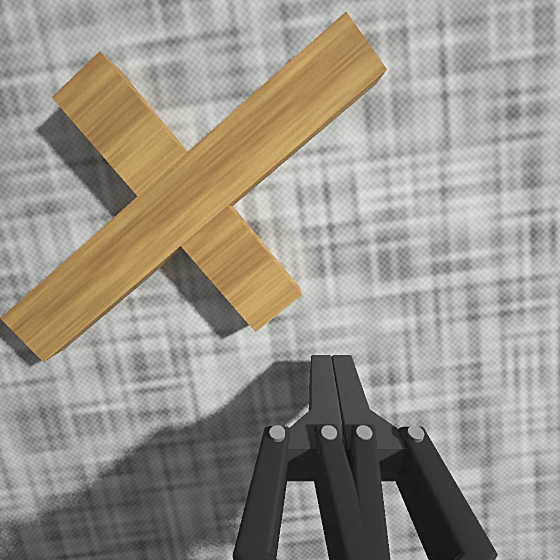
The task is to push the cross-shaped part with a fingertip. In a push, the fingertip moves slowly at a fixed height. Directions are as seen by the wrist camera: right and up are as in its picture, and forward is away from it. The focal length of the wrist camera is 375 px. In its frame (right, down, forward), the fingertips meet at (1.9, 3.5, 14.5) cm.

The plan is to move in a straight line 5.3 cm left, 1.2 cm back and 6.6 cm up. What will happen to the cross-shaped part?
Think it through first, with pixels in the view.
The push goes from (329, 371) to (183, 191).
In the view, it goes mostly up.
The center of mass is at (187, 201).
The push's line passes through the center of mass.
Pushing up, through the center of mass, slides it with almost no turn.
Answer: It slides along with almost no turn.
